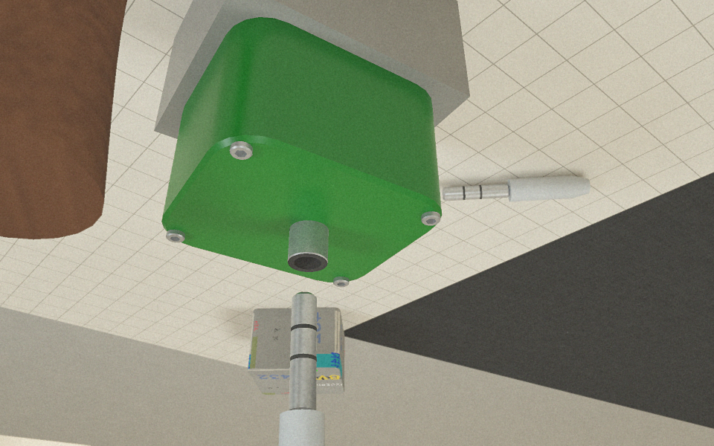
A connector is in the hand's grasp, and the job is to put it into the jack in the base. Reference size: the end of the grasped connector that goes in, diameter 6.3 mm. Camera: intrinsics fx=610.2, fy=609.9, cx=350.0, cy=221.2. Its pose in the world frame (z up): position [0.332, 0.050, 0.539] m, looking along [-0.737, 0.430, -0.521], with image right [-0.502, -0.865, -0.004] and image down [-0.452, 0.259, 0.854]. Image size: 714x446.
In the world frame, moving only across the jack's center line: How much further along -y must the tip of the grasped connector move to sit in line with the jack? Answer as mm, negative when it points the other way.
2
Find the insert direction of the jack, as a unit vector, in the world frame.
[0.00, 0.00, -1.00]
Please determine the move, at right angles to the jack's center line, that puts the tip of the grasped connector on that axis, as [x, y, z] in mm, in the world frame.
[1.9, -1.9, 0.0]
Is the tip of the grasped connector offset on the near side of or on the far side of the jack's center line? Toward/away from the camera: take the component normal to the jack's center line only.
far side
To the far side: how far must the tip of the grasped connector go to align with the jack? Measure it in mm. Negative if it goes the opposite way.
-3
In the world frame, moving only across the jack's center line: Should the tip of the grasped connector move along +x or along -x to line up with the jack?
+x
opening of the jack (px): (307, 263)
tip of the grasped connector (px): (304, 295)
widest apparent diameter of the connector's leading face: 17 px
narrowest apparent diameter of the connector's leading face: 7 px
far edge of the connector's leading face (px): (304, 298)
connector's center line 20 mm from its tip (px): (303, 372)
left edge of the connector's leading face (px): (295, 295)
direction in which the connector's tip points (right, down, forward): [-0.02, -0.85, 0.52]
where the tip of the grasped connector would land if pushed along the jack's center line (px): (305, 267)
